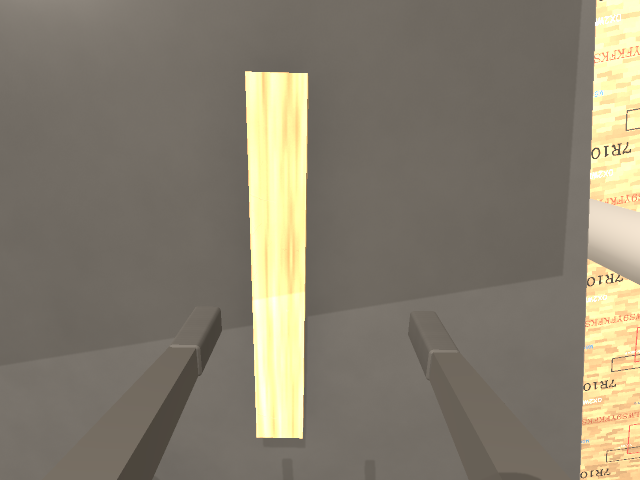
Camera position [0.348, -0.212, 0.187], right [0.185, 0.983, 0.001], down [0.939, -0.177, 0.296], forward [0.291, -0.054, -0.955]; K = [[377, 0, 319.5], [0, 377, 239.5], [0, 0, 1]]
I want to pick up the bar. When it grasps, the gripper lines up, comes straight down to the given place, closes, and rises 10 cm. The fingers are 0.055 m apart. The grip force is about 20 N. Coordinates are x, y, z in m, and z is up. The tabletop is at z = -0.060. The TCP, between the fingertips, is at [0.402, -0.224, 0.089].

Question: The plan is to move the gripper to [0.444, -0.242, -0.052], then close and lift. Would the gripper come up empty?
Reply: Yes
